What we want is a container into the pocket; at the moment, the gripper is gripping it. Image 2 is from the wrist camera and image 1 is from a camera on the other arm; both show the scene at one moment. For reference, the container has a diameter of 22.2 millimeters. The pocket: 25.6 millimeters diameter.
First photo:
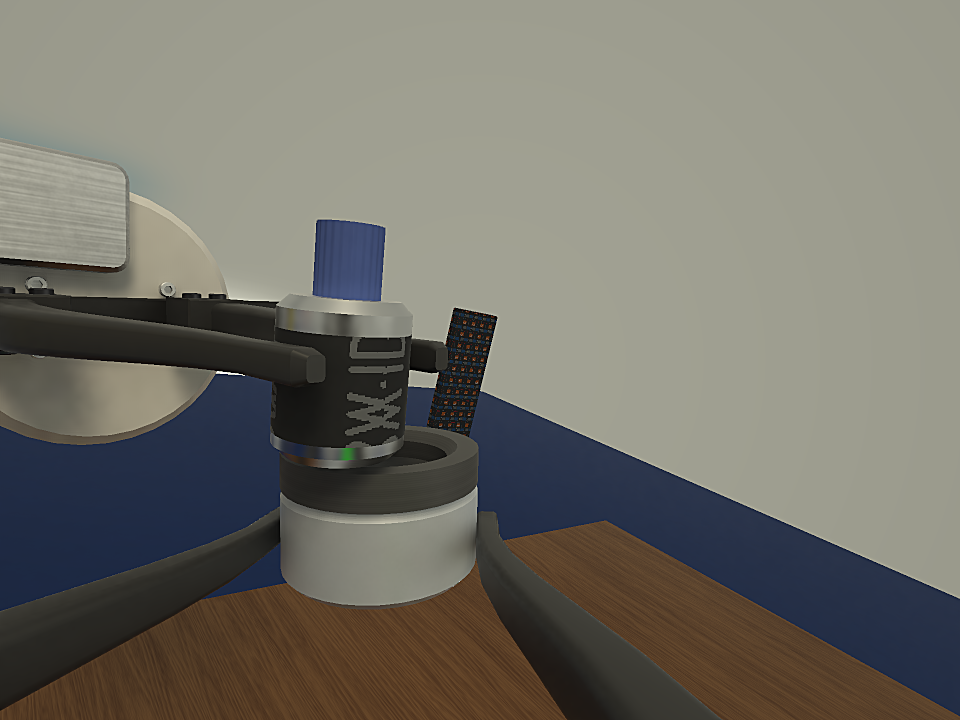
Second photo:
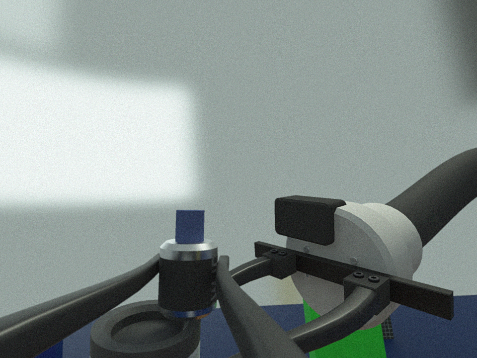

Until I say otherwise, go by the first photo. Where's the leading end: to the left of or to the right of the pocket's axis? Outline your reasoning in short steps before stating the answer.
Leading end at [338, 451], pocket at [382, 445]
Gap along the axis ≈ 2.2 mm
Pushed straight in, it lands at [338, 463]
Its miss has a component of 43.7 px left
Scale that way ≈ 5.53 px/mm
Offset = 43.7 / 5.53 = 7.9 mm
So: Left
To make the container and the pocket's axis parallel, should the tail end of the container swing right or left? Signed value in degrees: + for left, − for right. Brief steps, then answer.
Leading end at [338, 451]
30 mm back along its center line: [348, 276]
If it were straight, that would be at [338, 275]
The difference has a component of 10.7 px right
At about 6.17 px/mm, that's 10.7 / 6.17 = 1.7 mm
Its tail end leans asin(1.7 / 30) = 3° that way, so its leading end points left
So: +3
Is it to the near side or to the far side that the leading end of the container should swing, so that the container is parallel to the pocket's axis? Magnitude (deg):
3 deg to the near side
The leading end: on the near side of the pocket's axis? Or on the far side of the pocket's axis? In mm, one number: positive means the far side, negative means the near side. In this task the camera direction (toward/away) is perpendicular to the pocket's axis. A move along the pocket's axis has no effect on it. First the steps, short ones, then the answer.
The first photo: leading end at [338, 451], pocket at [382, 445]
The second photo: leading end at [187, 311], pocket at [148, 321]
Let g be the gap along the axis, d the offset away from the first photo's camera, and s the offset to the right in the first photo
s ≈ -7.9 mm
In the first photo it looks -0.8 mm out along the axis: 0.97 g + 0.25 d + 0.01 s = -0.8
In the second photo it looks 14.1 mm across the axis (right is positive): -0.82 d - 0.57 s = 14.1
Solving: g = 2.3 mm, d = -11.7 mm
So: -11.7
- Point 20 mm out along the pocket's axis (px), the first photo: [382, 343]
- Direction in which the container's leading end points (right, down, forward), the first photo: [-0.09, 0.99, 0.13]
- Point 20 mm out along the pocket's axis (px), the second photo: [150, 266]
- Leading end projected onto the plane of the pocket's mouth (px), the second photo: [187, 316]
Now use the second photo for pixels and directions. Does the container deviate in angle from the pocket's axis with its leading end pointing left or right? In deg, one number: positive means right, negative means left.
0
